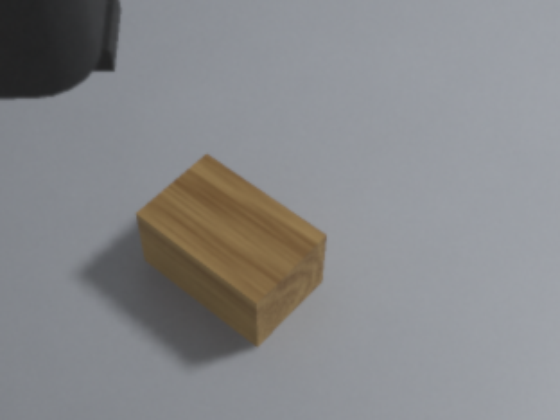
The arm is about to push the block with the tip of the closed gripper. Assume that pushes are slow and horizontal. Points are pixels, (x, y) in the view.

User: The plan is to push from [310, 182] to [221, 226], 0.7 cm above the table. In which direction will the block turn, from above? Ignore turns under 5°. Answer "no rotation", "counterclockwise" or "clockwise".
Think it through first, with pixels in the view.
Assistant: In the view, it goes mostly left.
The center of mass is at [231, 248]. Projected to the push's height, it's at [232, 261].
The push's line passes above the center of mass.
Pushing left, above the center of mass, turns it counterclockwise.
Answer: counterclockwise
